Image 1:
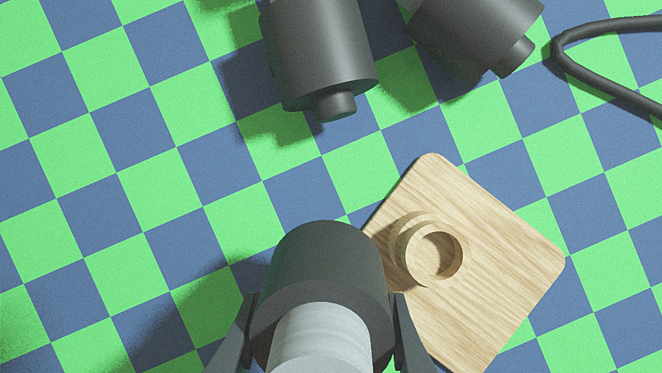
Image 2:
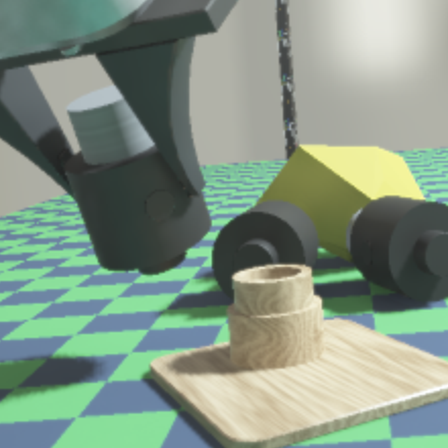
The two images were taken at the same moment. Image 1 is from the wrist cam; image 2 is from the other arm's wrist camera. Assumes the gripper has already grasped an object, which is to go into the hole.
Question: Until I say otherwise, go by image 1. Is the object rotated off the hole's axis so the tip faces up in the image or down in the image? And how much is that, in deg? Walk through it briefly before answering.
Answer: Tip at x=327, y=257
30 mm back along its center line: x=322, y=326
If it were straight, that would be at x=329, y=285
The difference has a component of 43.6 px down in the image
At about 4.39 px/mm, that's 43.6 / 4.39 = 9.9 mm
Its back end leans asin(9.9 / 30) = 19° that way, so its tip points up in the image
=> up, 19 degrees

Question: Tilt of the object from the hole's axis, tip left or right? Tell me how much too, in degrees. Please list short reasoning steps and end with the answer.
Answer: Tip at x=327, y=257
30 mm back along its center line: x=322, y=326
If it were straight, that would be at x=329, y=285
The difference has a component of 6.4 px left
At about 4.42 px/mm, that's 6.4 / 4.42 = 1.4 mm
Its back end leans asin(1.4 / 30) = 3° that way, so its tip points right
=> right, 3 degrees

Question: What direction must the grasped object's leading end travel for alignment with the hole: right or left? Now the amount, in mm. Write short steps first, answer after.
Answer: Tip at x=327, y=257, hole at x=438, y=255
Gap along the axis ≈ 2.3 mm
Pushed straight in, it lands at x=327, y=256
Its miss has a component of 111.0 px left
Scale that way ≈ 3.26 px/mm
Offset = 111.0 / 3.26 = 34.0 mm
=> right, 34.0 mm
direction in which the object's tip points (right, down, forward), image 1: [0.03, -0.36, 0.93]
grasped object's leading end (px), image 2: x=163, y=262
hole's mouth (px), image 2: x=272, y=273
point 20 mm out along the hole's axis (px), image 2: x=266, y=195
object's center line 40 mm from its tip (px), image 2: x=117, y=129
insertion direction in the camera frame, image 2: [0.07, 1.00, -0.04]
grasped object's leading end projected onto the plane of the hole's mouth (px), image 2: x=163, y=270

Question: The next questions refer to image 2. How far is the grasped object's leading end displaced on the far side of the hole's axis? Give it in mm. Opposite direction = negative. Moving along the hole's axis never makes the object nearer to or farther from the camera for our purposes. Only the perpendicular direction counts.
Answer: 18.6

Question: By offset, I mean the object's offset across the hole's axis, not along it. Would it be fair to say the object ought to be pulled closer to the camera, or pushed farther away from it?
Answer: pulled
